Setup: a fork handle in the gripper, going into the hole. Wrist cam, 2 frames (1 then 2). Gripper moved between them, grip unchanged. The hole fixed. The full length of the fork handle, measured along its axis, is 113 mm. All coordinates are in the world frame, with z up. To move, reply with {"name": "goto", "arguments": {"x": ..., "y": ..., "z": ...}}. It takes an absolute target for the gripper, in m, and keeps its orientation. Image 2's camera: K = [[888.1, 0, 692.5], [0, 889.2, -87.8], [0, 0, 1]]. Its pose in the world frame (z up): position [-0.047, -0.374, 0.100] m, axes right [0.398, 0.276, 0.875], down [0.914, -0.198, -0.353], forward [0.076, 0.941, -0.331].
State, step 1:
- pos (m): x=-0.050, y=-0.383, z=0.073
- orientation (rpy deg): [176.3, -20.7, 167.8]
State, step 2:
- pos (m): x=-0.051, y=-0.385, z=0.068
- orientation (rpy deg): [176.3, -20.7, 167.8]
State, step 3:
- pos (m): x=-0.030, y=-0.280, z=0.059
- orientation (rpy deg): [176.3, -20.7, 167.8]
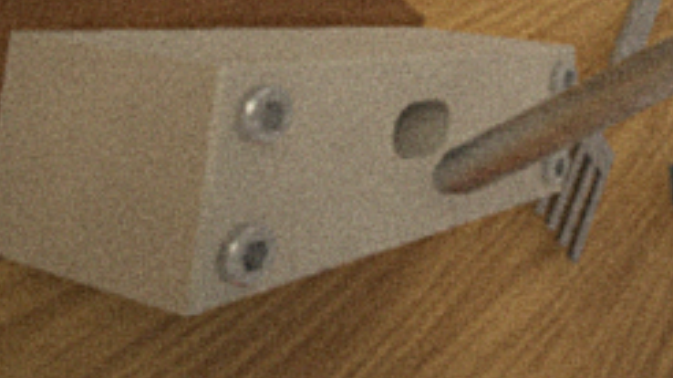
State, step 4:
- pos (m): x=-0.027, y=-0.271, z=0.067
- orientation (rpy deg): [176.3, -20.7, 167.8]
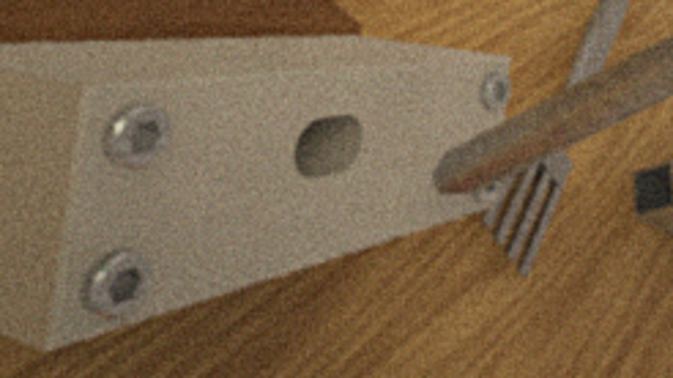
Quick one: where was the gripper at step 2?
x=-0.051, y=-0.385, z=0.068
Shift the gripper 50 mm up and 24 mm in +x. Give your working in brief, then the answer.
Now at x=-0.027, y=-0.271, z=0.067
Move by x=0.024, y=0.000, z=0.050
x: -0.027 + 0.024 = -0.003
y: -0.271 + 0.000 = -0.271
z: 0.067 + 0.050 = 0.117
Answer: {"name": "goto", "arguments": {"x": -0.003, "y": -0.271, "z": 0.117}}
